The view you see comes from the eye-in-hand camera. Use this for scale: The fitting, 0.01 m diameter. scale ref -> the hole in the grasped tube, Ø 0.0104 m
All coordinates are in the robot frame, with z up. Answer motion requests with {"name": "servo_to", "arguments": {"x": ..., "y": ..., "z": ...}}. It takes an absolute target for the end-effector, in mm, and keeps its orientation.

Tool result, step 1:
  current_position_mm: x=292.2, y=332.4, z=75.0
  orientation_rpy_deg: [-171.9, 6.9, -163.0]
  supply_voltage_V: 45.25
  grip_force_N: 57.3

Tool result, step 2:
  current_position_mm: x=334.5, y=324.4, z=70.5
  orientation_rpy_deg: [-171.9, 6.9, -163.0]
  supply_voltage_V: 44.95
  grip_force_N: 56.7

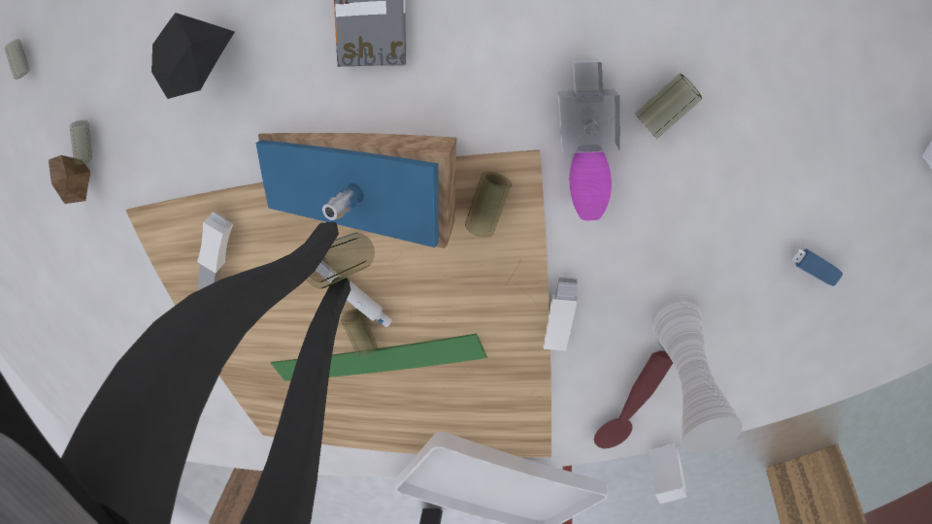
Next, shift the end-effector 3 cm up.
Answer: {"name": "servo_to", "arguments": {"x": 334.5, "y": 324.4, "z": 100.5}}
